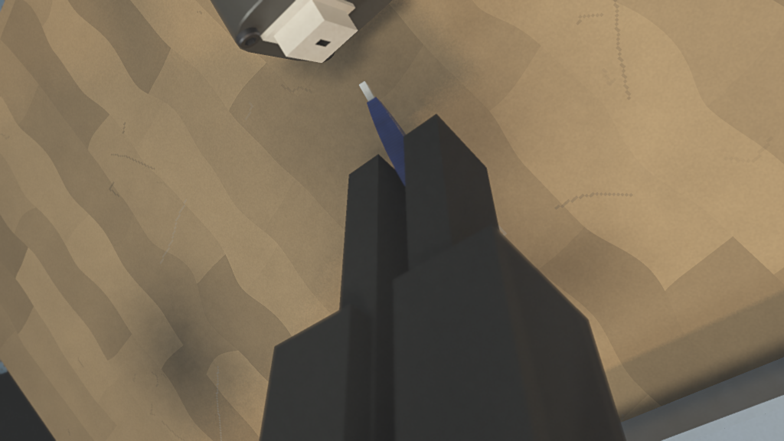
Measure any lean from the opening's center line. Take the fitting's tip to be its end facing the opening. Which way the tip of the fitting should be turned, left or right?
It should be turned to the left.
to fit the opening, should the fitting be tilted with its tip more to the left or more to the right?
left
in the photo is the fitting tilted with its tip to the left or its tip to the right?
right
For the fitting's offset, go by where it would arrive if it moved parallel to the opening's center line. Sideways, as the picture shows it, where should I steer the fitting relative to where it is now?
Further left
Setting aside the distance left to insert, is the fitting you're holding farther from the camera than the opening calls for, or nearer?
Farther
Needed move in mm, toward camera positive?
1 mm
